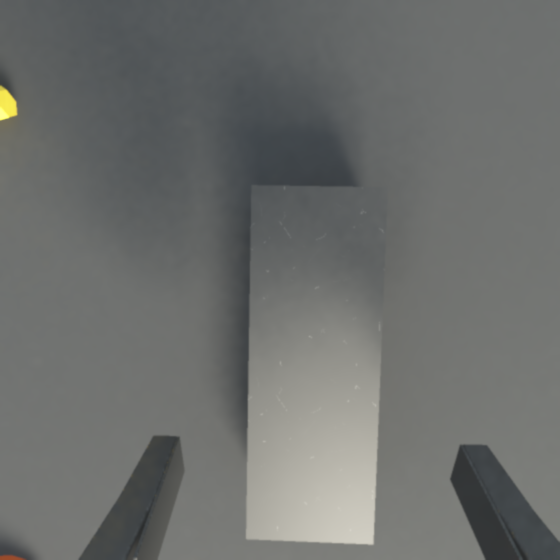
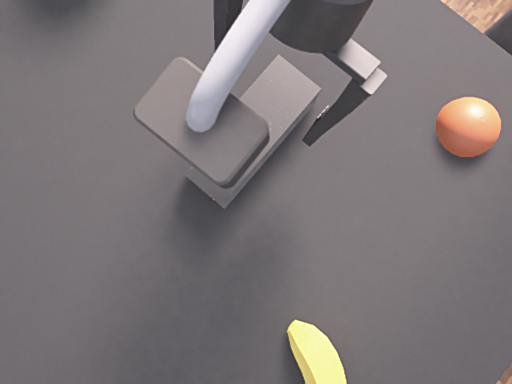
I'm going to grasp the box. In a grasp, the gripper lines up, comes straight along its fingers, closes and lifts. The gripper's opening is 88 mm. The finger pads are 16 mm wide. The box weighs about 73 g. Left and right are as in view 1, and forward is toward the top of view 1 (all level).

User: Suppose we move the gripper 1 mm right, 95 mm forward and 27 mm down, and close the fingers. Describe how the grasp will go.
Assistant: It's held firmly, and lifts cleanly.

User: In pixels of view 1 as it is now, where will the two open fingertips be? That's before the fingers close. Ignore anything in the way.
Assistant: (200, 176) and (431, 179)

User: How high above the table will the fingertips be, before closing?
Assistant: 38 mm
